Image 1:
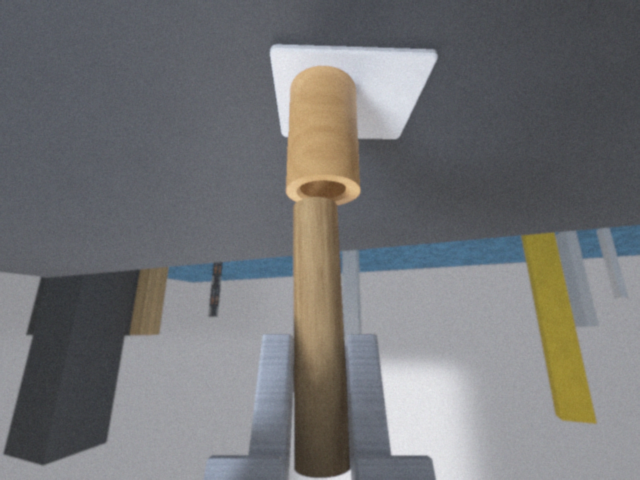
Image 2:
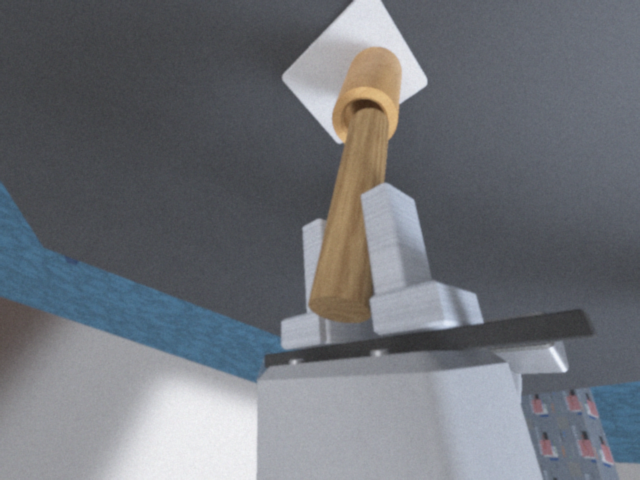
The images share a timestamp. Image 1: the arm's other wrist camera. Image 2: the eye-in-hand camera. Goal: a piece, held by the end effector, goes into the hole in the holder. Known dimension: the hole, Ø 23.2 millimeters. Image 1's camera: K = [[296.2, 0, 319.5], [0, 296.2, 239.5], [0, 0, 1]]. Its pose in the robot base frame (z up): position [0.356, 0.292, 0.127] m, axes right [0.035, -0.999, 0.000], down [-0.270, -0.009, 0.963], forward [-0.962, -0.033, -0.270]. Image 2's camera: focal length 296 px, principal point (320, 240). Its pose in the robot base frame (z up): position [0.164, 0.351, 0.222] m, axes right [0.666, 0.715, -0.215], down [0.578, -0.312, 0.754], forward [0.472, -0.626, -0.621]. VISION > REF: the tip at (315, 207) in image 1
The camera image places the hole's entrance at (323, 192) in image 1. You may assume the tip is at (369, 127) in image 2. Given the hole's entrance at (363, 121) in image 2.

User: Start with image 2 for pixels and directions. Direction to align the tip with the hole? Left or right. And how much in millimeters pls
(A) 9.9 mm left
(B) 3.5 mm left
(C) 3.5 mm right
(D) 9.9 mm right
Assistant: B
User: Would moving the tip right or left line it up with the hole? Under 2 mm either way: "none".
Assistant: Left
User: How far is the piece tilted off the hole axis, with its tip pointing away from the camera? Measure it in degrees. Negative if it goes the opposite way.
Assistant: -4
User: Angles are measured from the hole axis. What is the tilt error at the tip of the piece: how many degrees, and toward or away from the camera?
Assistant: 4° toward the camera
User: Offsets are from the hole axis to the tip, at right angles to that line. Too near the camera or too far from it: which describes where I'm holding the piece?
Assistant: Too near the camera.
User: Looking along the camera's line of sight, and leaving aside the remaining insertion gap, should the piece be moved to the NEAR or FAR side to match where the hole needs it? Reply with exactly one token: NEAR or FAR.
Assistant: FAR
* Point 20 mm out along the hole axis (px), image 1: (323, 230)
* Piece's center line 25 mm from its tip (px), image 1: (316, 256)
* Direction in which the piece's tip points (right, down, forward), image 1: [-0.03, -0.94, 0.33]
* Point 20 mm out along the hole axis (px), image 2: (359, 140)
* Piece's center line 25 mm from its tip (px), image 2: (364, 156)
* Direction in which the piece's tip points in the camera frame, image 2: [0.19, -0.80, 0.57]
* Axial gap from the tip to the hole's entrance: 8.6 mm
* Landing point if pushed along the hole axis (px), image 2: (370, 119)
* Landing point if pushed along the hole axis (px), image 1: (315, 191)
